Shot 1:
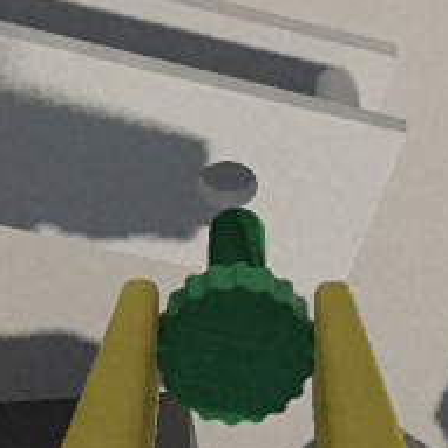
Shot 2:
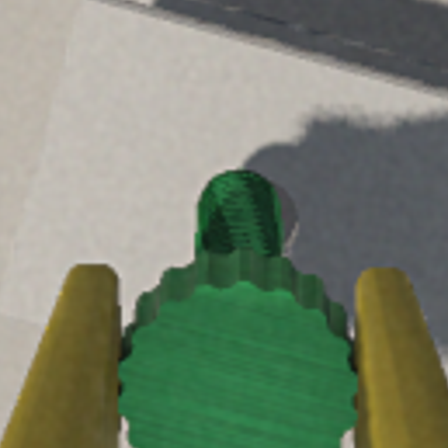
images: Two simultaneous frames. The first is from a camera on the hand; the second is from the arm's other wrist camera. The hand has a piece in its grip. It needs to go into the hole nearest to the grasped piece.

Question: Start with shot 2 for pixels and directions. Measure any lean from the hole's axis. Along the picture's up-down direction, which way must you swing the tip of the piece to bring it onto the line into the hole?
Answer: Downward

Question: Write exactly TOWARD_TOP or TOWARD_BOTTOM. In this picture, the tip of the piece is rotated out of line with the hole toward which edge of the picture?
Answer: TOWARD_TOP

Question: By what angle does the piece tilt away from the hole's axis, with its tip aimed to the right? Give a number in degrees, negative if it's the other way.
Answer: 1

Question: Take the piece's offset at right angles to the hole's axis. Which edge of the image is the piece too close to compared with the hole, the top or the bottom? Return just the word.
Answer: top

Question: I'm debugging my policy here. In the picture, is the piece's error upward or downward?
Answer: Upward
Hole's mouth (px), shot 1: (227, 185)
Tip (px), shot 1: (237, 231)
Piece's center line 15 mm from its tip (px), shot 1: (236, 298)
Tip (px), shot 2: (239, 206)
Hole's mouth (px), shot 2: (253, 222)
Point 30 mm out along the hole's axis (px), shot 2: (263, 324)
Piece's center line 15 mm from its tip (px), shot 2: (238, 307)
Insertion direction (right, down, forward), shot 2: [0.01, 0.03, 1.00]
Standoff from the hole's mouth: 5.2 mm
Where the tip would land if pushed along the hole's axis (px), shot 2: (238, 192)
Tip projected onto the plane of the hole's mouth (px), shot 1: (238, 201)
